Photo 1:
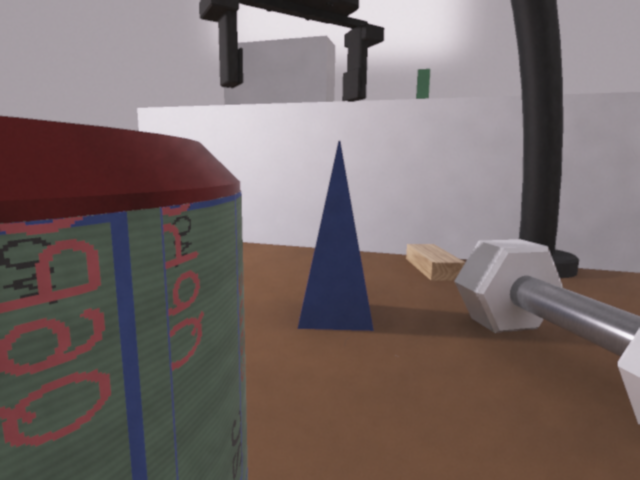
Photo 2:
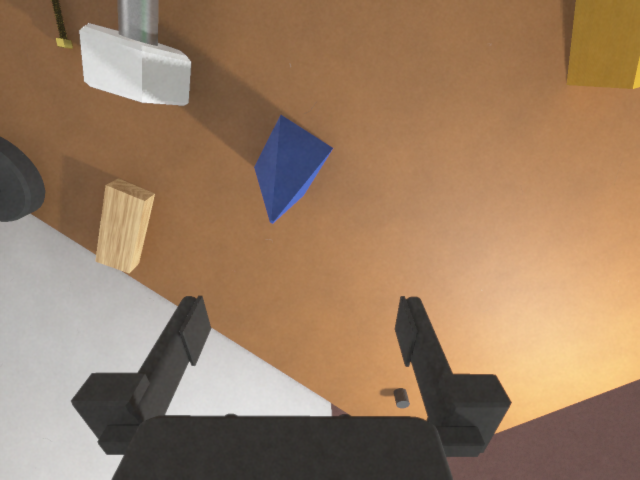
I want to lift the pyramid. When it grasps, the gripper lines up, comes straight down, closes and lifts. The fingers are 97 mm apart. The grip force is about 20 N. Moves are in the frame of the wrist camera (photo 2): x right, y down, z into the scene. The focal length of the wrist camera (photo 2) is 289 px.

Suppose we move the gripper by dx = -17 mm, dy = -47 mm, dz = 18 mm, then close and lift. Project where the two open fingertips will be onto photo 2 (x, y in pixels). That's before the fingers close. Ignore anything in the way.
(189, 222) and (359, 222)

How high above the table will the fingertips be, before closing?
137 mm

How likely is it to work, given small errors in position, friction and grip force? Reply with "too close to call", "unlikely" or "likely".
too close to call
